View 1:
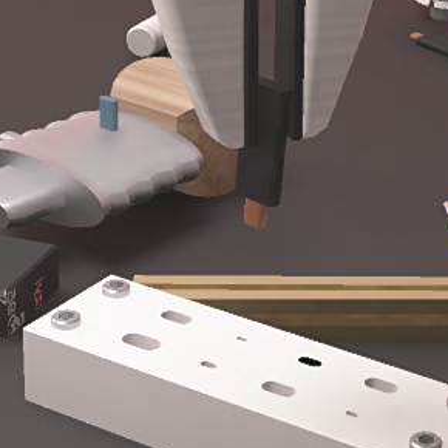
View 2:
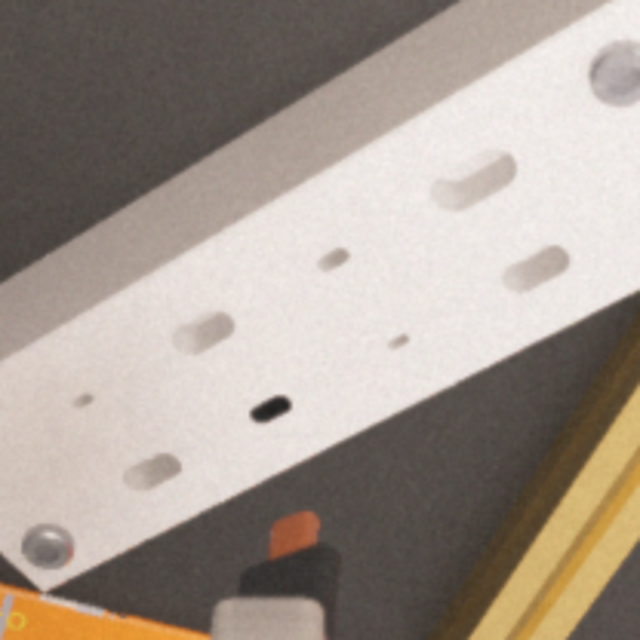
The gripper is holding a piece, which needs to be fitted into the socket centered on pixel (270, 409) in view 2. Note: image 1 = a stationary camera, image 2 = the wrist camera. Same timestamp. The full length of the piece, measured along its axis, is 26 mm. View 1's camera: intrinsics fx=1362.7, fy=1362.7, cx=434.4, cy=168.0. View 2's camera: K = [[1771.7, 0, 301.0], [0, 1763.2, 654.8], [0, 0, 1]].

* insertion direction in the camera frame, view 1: [-0.09, 0.92, 0.38]
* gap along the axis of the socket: 28 mm
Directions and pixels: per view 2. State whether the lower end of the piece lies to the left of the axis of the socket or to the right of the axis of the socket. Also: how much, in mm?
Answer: right, 3 mm
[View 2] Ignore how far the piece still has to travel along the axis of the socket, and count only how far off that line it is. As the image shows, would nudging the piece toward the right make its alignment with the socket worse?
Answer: Yes
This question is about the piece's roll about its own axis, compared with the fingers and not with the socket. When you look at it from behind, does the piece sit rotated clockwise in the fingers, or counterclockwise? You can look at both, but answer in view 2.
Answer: counterclockwise
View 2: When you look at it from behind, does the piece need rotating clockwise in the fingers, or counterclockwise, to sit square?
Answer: clockwise
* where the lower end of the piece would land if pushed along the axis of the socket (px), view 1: [248, 364]
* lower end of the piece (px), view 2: [295, 523]
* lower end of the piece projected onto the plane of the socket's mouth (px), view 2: [304, 320]
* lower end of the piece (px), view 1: [254, 224]
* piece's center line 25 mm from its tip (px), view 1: [267, 88]
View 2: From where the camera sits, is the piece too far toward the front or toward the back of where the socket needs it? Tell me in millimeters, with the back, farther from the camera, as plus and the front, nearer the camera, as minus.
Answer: -11 mm
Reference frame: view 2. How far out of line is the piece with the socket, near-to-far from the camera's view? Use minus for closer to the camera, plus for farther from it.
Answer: -11 mm
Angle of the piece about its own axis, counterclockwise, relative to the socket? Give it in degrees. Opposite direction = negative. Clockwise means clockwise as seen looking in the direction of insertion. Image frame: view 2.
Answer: -4
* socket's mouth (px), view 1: [310, 361]
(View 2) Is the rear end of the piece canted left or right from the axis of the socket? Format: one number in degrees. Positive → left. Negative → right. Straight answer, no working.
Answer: 3
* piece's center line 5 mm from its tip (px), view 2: [290, 567]
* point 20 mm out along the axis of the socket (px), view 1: [315, 263]
